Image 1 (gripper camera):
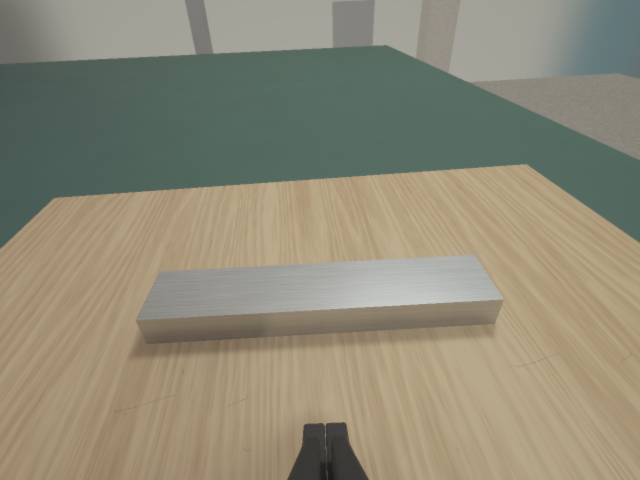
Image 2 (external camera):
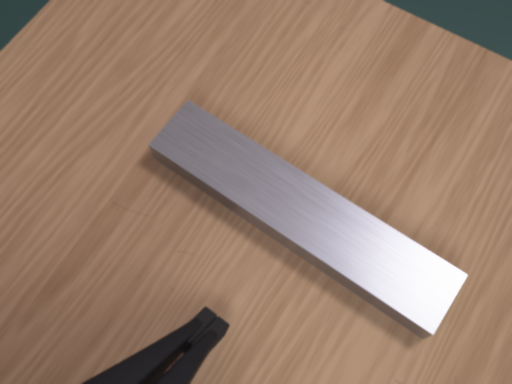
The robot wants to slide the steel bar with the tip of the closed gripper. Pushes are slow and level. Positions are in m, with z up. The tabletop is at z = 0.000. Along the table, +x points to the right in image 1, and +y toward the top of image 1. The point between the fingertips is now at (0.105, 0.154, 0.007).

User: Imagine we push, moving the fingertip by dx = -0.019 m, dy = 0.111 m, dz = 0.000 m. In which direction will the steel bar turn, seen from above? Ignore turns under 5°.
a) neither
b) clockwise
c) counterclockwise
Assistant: b
